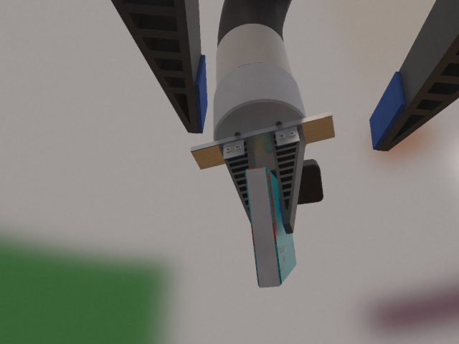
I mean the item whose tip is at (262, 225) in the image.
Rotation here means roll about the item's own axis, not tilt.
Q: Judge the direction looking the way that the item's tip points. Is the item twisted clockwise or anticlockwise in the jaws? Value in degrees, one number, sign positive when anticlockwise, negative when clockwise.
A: 5
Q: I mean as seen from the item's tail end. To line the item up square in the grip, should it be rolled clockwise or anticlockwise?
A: clockwise
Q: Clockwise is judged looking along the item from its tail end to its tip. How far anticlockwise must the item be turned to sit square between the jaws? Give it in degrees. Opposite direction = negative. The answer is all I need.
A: -5
